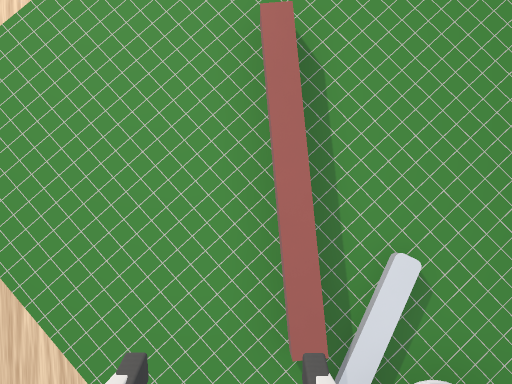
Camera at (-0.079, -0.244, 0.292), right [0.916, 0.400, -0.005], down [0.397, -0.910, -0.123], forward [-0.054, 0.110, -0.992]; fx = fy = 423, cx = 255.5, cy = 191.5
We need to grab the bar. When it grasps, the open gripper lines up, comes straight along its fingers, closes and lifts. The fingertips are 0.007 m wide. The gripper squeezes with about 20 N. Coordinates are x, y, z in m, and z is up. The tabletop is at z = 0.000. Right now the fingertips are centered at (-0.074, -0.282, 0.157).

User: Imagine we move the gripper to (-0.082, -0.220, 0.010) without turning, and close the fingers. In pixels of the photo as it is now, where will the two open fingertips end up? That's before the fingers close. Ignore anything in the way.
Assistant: (233, 209) and (304, 209)

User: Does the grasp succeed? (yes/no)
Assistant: no

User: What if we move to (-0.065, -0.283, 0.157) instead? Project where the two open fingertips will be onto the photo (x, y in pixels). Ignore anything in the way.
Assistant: (171, 382) and (326, 383)

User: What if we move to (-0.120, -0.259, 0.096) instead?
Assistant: (113, 239) and (215, 240)

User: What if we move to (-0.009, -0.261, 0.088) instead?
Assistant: (331, 338) and (432, 338)

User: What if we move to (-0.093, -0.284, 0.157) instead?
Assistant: (88, 346) and (240, 347)
